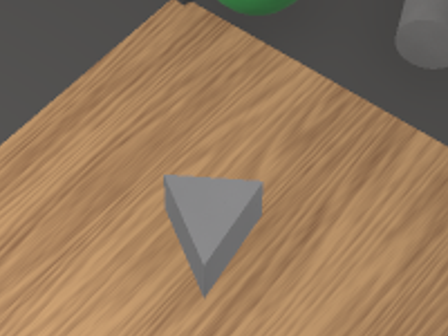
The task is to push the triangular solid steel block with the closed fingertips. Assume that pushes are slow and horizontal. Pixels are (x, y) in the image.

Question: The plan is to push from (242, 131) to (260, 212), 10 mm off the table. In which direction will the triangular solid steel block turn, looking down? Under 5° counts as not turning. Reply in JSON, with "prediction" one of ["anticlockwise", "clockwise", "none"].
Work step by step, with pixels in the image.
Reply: In the image, it goes mostly down.
The center of mass is at (210, 223). Projected to the push's height, it's at (210, 228).
The push's line passes right of the center of mass.
Pushing down, right of the center of mass, turns it clockwise.
Answer: {"prediction": "clockwise"}
